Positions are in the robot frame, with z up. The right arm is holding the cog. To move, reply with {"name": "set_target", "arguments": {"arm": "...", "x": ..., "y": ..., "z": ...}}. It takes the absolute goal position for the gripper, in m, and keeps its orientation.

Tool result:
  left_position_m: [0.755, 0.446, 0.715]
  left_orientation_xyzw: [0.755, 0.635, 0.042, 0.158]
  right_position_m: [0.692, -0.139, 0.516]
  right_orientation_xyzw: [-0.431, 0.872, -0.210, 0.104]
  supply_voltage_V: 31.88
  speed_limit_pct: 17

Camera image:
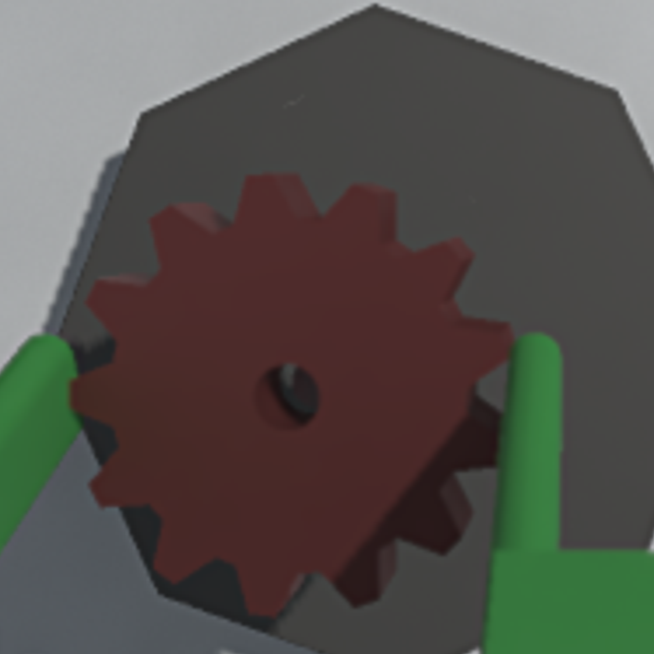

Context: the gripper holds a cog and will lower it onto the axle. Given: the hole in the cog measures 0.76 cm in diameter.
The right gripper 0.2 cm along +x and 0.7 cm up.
{"name": "set_target", "arguments": {"arm": "right", "x": 0.694, "y": -0.139, "z": 0.523}}
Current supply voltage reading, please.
31.88 V
